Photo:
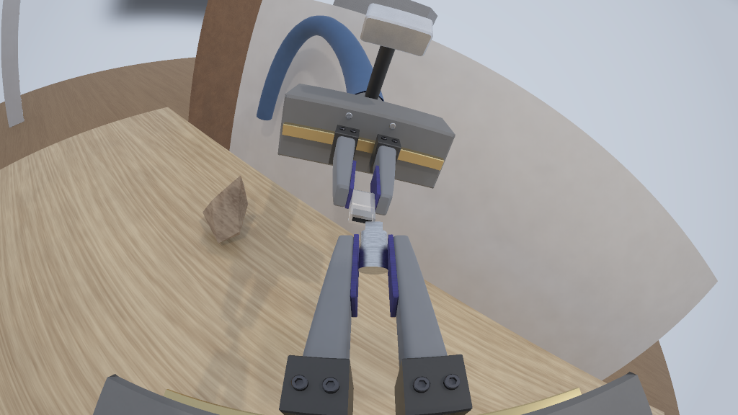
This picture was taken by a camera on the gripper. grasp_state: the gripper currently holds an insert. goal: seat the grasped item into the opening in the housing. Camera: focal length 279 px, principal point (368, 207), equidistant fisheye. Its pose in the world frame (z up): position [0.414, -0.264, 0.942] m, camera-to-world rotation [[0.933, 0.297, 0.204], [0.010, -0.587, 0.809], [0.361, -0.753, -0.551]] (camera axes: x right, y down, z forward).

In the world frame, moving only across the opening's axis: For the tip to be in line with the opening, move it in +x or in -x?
-x

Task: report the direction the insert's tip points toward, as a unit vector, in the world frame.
[-0.02, 0.99, 0.10]

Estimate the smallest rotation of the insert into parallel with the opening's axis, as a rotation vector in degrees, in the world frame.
[-7, 0, -1]

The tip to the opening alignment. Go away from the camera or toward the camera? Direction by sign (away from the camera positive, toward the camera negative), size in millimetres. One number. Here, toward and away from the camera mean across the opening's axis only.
-1

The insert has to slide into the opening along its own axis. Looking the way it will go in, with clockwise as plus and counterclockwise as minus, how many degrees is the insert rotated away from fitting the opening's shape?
-13.9°

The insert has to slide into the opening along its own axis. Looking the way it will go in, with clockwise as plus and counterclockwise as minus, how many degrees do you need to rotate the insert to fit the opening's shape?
+13.9°

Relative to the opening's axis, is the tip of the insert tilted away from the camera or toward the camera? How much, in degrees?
toward, 6.8°

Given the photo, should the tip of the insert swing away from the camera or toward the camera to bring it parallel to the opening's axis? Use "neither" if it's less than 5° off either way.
away

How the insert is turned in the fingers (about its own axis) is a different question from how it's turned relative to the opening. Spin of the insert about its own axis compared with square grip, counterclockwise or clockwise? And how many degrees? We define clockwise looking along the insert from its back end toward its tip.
counterclockwise, 0.1°

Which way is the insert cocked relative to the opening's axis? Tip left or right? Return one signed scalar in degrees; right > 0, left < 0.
1.5

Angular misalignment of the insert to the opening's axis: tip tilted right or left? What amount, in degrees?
right, 1.5°

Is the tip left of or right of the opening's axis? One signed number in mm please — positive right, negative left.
6

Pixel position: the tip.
(374, 222)

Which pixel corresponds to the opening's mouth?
(361, 220)

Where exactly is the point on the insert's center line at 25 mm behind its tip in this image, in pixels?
(373, 264)

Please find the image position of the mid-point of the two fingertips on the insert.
(373, 245)

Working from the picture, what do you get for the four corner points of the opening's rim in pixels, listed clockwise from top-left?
(352, 216), (371, 220), (370, 224), (351, 220)

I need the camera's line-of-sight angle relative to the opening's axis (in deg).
37.7°

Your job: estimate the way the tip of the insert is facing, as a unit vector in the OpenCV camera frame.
[0.03, -0.67, 0.75]

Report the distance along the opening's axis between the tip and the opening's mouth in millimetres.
0 mm

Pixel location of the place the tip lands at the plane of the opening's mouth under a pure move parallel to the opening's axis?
(374, 222)

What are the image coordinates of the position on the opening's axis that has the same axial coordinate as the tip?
(361, 221)

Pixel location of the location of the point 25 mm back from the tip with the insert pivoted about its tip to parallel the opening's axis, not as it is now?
(374, 259)
